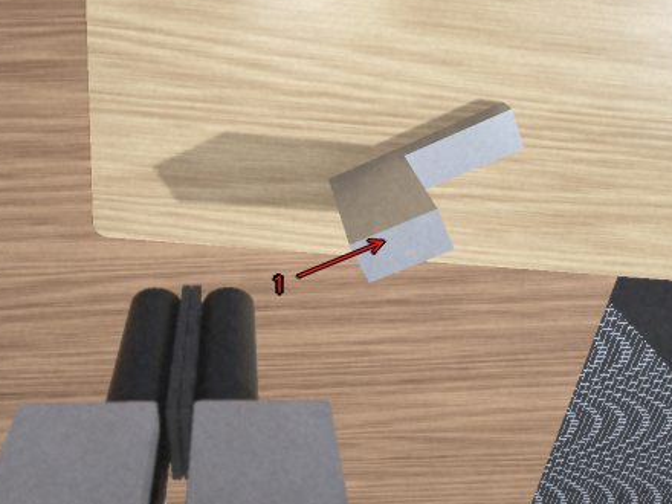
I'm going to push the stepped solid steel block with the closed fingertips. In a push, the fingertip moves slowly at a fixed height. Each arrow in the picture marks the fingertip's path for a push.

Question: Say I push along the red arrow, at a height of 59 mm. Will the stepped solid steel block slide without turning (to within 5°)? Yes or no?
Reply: Yes
